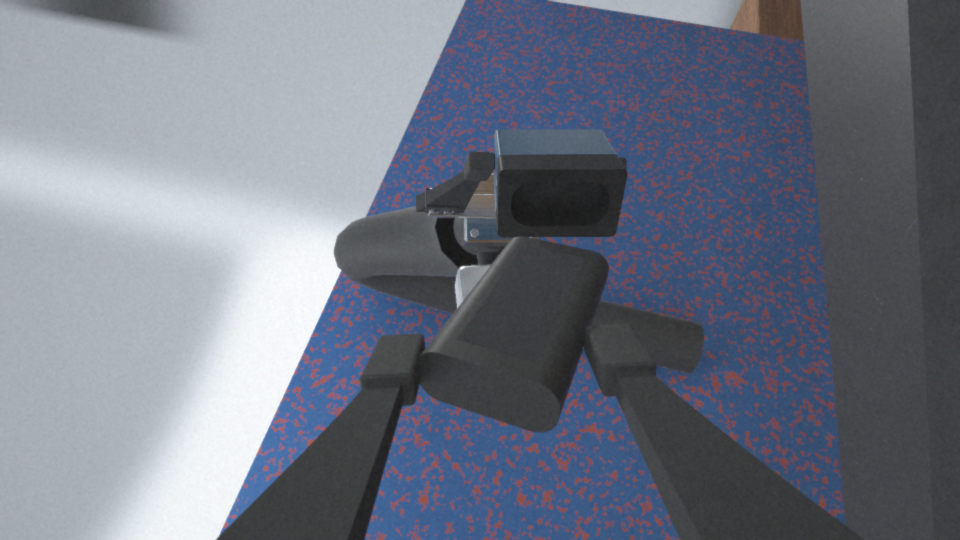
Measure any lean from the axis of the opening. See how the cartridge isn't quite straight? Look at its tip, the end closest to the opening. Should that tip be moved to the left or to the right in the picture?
Left

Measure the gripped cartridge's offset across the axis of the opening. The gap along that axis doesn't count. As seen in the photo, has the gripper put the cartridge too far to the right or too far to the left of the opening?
It has put it too far to the left.

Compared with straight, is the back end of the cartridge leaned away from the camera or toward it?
Toward the camera

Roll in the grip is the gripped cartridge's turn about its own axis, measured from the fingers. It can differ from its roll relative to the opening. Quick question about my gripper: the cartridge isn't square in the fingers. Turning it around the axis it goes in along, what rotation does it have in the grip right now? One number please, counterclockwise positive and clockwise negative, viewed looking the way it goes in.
-5°

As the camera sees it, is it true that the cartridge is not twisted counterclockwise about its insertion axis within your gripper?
Yes

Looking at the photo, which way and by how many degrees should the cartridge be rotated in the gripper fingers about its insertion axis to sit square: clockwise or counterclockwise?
counterclockwise, 5°
